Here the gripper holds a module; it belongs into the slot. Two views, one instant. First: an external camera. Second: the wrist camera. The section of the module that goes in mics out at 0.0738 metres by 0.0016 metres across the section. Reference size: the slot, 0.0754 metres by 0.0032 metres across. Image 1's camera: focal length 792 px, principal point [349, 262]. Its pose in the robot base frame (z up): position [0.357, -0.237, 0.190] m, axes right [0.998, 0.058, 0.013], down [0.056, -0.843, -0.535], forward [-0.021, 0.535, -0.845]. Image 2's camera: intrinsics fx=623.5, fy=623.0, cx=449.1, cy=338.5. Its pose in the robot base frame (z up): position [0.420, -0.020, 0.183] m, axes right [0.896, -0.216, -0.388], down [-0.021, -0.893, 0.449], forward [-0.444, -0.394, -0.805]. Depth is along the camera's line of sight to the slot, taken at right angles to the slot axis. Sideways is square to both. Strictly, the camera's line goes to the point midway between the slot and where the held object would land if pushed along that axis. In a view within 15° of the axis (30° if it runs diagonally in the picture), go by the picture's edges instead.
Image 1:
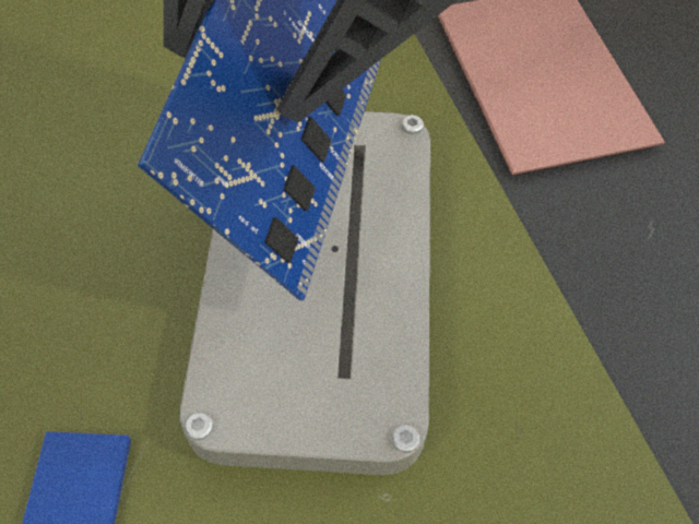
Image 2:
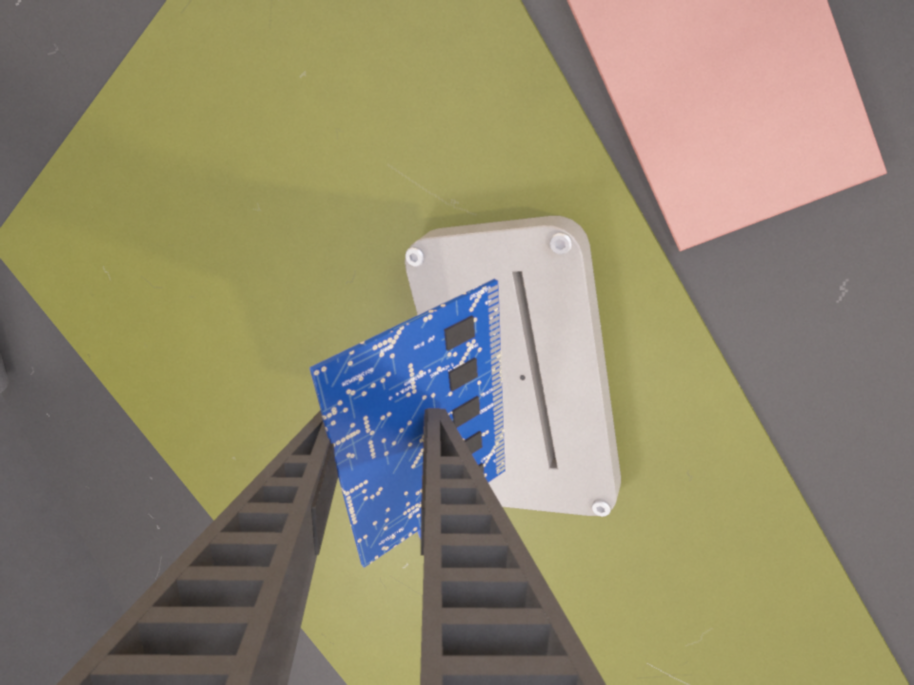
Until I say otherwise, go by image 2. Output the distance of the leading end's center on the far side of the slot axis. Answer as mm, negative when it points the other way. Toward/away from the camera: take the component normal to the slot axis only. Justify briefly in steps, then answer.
Image 2: leading end at [501, 385], slot at [536, 377]
Image 1: leading end at [343, 171], slot at [352, 250]
Let g be the gap along the axis, d the offset away from image 2's camera, and s the offset to the right in image 2
s ≈ -8.3 mm
In image 2 it looks 7.2 mm out along the axis: 0.57 g + 0.82 d + 0.03 s = 7.2
In image 1 it looks 20.0 mm out along the axis: 0.55 g - 0.66 d - 0.51 s = 20.0
Solving: g = 21.6 mm, d = -5.9 mm
=> -5.9
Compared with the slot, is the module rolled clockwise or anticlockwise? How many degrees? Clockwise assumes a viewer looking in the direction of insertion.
clockwise, 14°
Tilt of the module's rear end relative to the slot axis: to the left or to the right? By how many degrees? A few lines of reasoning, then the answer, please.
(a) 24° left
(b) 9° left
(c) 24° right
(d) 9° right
Leading end at [501, 385]
50 mm back along its center line: [360, 468]
If it were straight, that would be at [433, 492]
The difference has a component of 79.8 px to the left
At about 3.97 px/mm, that's 79.8 / 3.97 = 20.1 mm
Its rear end leans asin(20.1 / 50) = 24° that way, so its leading end points to the right
=> a
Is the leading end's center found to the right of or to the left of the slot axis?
left
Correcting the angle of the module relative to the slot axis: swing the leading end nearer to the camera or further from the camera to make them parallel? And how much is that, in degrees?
further, 19°
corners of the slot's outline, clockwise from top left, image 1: [354, 144], [364, 144], [350, 378], [337, 377]
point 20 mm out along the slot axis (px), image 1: [353, 206]
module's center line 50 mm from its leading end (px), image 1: [224, 36]
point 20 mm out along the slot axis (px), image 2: [518, 409]
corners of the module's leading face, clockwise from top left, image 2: [495, 282], [499, 285], [505, 467], [502, 465]
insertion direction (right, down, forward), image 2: [0.39, -0.45, 0.80]
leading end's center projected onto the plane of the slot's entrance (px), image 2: [522, 351]
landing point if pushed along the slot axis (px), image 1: [342, 220]
